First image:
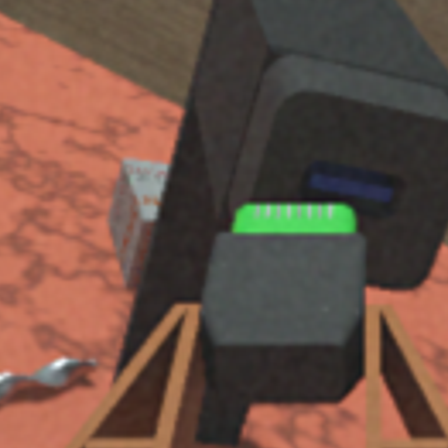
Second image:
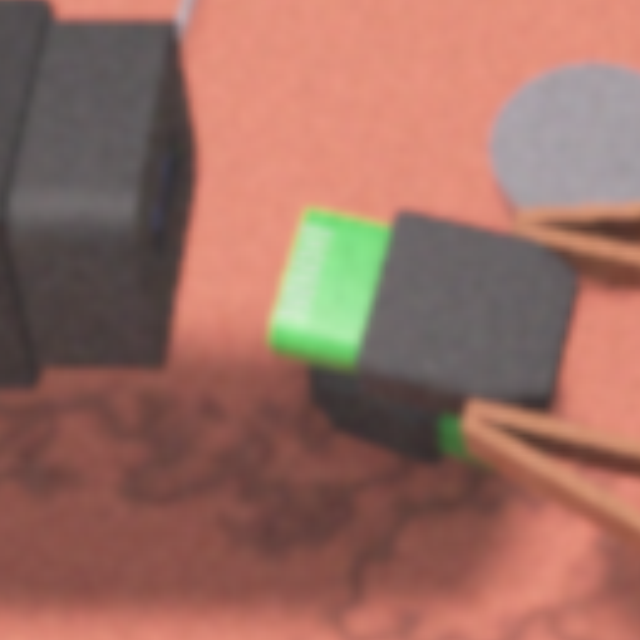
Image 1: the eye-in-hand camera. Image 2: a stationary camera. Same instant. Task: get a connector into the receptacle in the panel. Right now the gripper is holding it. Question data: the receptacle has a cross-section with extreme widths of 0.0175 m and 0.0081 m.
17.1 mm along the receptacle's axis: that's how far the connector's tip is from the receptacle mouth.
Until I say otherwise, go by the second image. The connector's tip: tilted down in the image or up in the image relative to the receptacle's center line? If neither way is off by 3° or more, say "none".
up

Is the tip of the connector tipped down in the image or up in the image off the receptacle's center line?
up

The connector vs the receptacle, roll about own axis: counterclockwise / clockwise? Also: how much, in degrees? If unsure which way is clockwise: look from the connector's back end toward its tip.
counterclockwise, 18°

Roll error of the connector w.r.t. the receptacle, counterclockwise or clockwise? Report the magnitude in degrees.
counterclockwise, 18°

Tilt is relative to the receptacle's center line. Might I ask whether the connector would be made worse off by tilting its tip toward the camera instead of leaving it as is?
No

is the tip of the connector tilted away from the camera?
yes

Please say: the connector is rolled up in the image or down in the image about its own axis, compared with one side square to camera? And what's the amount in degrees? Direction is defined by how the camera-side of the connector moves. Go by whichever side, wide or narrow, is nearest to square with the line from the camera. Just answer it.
up, 17°

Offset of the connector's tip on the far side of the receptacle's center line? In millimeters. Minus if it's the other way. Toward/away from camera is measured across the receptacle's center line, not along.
-7.5

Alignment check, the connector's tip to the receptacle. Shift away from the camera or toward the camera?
away

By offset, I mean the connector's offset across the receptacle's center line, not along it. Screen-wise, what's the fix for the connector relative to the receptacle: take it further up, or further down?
Take it further up on the screen.

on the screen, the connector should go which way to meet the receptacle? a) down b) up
b
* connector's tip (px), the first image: (295, 227)
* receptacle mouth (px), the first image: (352, 190)
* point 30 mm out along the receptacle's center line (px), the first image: (394, 287)
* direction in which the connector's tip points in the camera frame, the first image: [0.00, -0.49, 0.87]
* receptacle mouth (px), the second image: (166, 194)
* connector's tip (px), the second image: (290, 279)
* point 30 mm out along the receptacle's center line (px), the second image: (404, 197)
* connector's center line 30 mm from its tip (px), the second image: (529, 335)
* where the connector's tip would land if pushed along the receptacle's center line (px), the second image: (151, 277)
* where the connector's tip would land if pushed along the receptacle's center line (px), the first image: (279, 175)
